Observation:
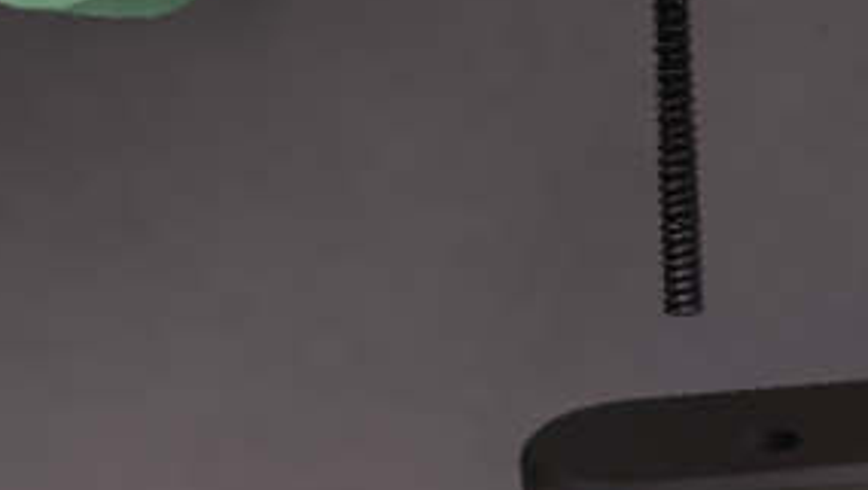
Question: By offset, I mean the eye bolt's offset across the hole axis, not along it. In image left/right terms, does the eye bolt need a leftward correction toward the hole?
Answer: No
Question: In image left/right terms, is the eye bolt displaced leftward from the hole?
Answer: Yes
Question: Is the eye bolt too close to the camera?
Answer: No.
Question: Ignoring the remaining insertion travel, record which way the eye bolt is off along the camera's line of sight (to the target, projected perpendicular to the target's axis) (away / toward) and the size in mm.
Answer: Away, 33.7 mm
